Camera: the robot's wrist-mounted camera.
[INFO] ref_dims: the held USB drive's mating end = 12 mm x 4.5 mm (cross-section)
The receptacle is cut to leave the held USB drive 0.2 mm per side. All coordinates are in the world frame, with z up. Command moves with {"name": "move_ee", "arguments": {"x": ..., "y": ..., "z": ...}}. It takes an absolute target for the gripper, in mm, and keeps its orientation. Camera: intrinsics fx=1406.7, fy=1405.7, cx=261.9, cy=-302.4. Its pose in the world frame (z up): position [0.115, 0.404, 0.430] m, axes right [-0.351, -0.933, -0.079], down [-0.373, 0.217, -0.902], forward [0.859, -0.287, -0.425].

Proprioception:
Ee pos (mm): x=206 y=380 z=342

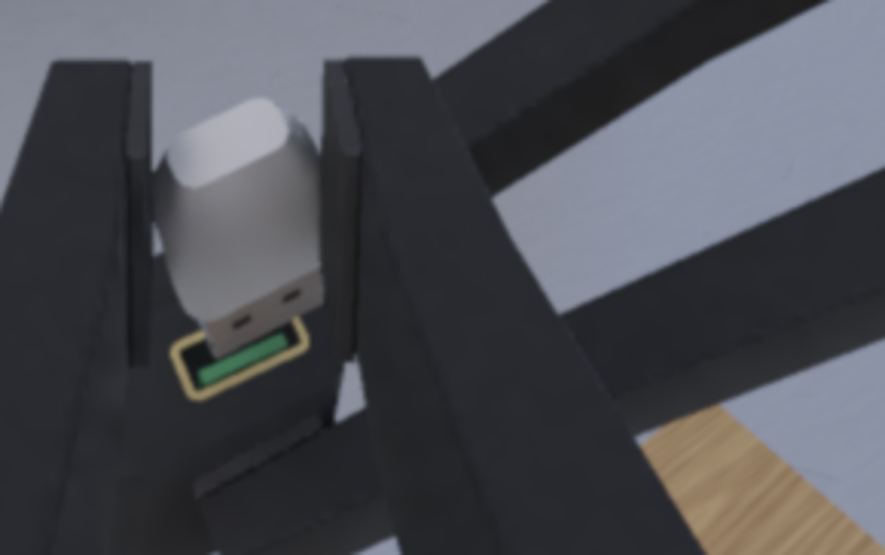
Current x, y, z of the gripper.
x=206 y=380 z=342
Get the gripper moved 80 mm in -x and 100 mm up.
{"name": "move_ee", "arguments": {"x": 126, "y": 380, "z": 442}}
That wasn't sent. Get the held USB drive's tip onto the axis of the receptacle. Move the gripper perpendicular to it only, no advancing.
{"name": "move_ee", "arguments": {"x": 207, "y": 381, "z": 342}}
